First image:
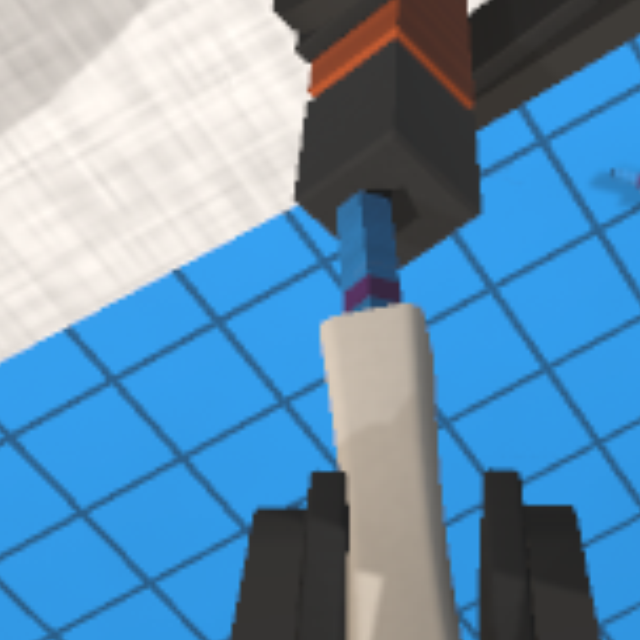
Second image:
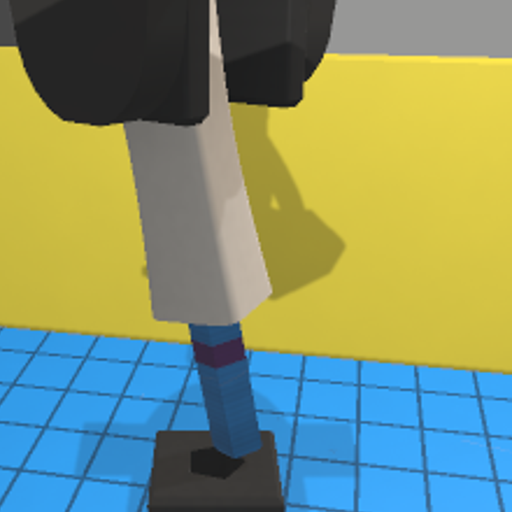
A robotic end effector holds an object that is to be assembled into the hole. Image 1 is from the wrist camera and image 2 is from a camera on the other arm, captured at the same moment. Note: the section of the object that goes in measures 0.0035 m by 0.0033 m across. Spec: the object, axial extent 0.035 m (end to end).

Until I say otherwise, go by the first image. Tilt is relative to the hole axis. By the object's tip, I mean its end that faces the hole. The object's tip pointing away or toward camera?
toward
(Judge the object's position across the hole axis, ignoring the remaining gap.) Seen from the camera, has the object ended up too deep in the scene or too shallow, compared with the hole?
Too shallow
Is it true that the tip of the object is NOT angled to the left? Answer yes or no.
no
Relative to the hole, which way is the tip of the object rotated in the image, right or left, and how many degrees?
Left, 6 degrees
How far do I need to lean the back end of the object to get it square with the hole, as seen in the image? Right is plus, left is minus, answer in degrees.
-6°
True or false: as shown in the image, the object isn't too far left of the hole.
False
